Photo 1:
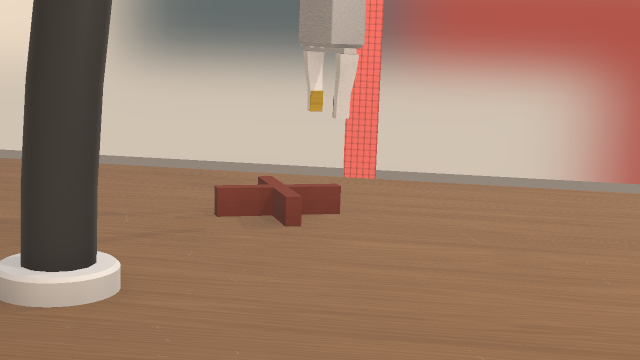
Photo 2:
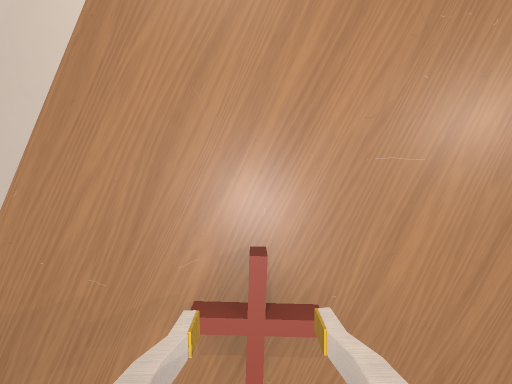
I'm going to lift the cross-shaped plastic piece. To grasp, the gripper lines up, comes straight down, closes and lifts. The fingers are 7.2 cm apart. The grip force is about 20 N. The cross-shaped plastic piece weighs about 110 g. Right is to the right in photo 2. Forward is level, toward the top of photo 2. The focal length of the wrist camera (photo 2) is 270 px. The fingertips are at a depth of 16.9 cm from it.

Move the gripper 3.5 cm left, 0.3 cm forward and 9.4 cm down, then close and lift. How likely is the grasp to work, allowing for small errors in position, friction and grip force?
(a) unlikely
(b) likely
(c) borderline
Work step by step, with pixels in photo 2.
Open fingertips: [182, 263] and [256, 262]
Their height above the table: 1.4 cm
Way in: a finger hits the cross-shaped plastic piece at [257, 261].
Answer: a
